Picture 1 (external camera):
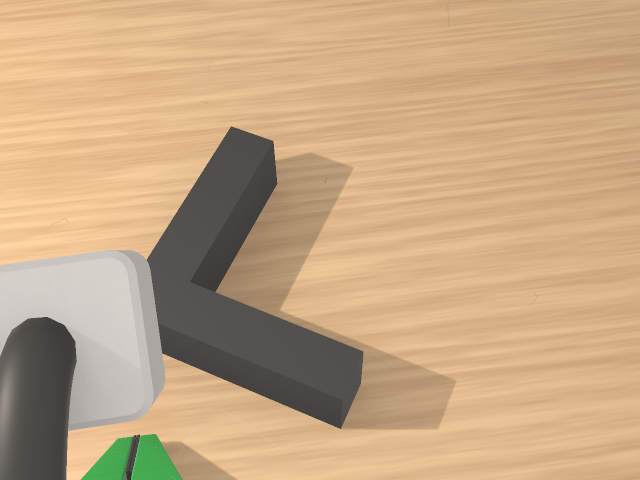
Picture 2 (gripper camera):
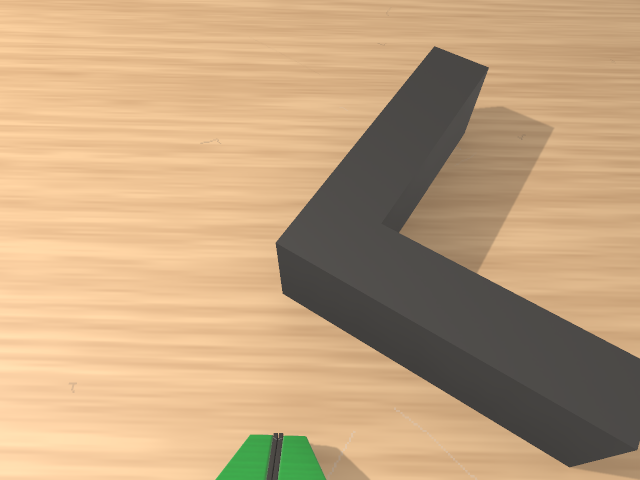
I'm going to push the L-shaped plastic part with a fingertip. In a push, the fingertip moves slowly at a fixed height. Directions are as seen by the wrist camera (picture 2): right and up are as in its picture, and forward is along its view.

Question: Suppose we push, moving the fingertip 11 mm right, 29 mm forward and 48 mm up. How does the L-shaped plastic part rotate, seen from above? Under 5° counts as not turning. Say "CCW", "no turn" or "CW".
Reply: CW

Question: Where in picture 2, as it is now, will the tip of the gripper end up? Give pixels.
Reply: [321, 252]
